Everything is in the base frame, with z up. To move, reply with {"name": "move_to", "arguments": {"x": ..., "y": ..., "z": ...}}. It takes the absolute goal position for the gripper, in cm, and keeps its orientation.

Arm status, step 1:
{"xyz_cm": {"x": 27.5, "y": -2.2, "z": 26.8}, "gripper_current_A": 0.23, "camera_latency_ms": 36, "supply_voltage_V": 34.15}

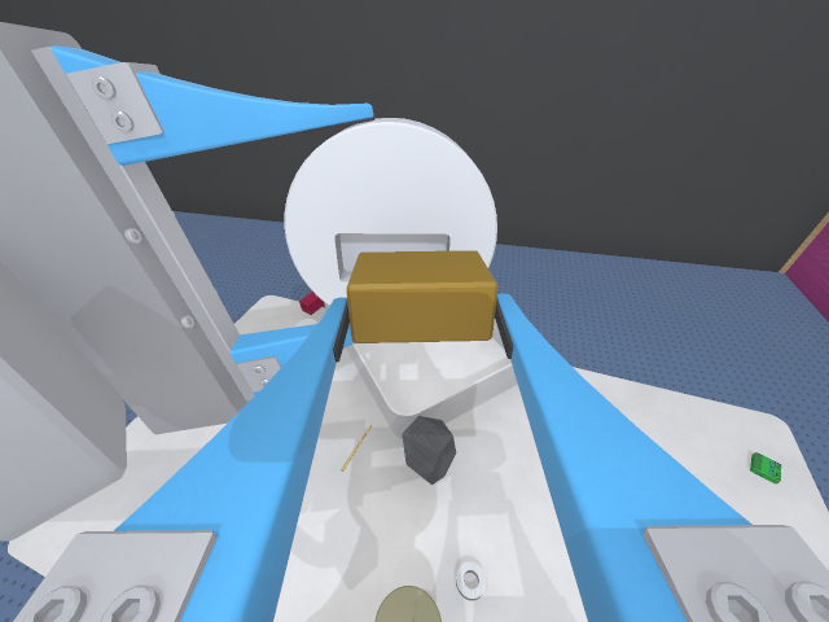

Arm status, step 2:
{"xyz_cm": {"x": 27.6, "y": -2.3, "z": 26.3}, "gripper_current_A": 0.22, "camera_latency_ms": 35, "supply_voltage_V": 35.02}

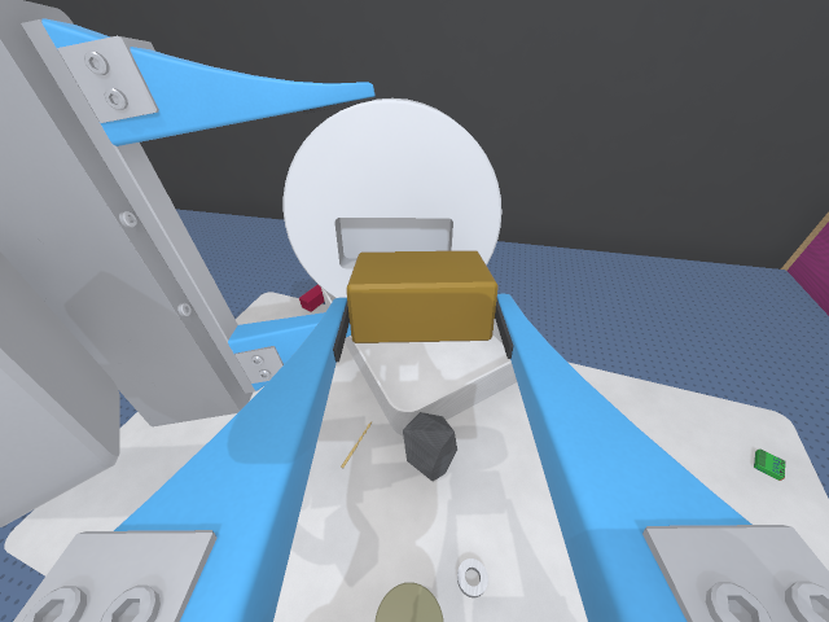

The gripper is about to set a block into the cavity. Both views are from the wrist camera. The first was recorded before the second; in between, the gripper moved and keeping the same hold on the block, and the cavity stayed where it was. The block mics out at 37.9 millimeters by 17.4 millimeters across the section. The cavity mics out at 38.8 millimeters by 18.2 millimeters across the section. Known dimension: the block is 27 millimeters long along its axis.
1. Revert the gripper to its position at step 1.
{"name": "move_to", "arguments": {"x": 27.5, "y": -2.2, "z": 26.8}}
